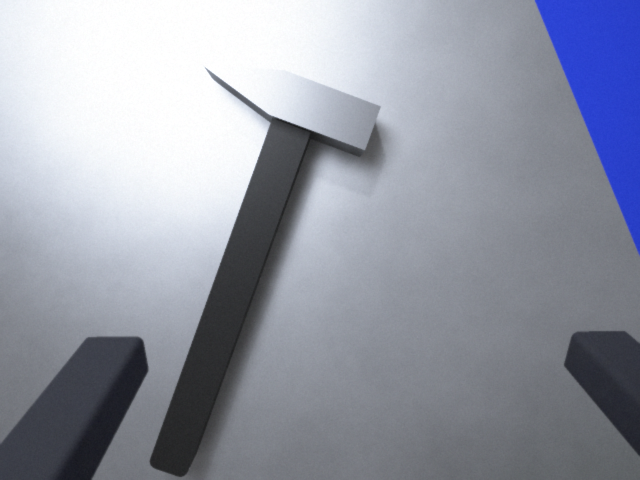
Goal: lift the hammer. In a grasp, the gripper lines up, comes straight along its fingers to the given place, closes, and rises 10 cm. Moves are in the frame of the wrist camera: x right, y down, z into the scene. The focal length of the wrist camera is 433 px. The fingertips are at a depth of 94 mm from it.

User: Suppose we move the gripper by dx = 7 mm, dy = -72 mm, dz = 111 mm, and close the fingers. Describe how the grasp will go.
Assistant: The fingers miss it, and close on air.

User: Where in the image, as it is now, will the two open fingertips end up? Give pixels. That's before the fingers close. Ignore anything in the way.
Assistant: (257, 136) and (447, 136)
